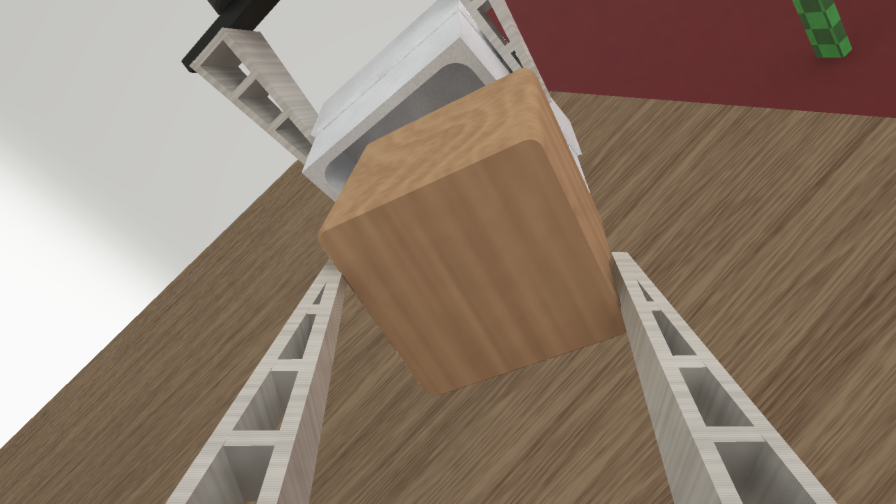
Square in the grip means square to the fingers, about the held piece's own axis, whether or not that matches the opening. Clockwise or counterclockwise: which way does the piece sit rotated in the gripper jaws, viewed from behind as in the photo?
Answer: Counterclockwise
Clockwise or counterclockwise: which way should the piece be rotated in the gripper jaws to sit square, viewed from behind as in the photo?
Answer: Clockwise
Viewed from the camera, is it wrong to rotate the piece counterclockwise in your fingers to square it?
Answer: Yes
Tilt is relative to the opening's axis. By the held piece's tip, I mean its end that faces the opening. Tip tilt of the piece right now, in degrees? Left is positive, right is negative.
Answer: -5°
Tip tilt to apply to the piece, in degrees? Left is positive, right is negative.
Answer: +5°
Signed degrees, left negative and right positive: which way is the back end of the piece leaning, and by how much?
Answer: -5°
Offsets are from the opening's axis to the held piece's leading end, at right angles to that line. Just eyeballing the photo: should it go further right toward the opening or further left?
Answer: It should go further left.
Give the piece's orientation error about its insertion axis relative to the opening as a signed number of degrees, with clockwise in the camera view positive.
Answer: 12°
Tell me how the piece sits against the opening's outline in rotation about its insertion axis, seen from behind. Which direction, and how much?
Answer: Clockwise, 12 degrees
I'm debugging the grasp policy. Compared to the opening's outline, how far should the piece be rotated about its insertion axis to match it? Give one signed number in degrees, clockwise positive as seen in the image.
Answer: -12°
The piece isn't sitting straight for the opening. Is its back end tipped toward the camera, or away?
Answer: Toward
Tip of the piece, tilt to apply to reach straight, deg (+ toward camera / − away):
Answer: 6°
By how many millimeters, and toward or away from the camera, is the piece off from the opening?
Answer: 7.2 mm toward the camera.
